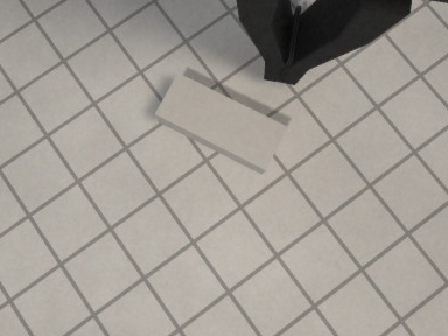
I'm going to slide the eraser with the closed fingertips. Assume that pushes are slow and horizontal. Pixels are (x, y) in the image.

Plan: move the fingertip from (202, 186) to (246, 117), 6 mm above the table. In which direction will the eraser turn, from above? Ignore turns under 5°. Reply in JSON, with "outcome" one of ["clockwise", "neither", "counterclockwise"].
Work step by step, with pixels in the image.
In the image, it goes mostly up.
The center of mass is at (220, 124).
The push's line passes right of the center of mass.
Pushing up, right of the center of mass, turns it counterclockwise.
Answer: {"outcome": "counterclockwise"}
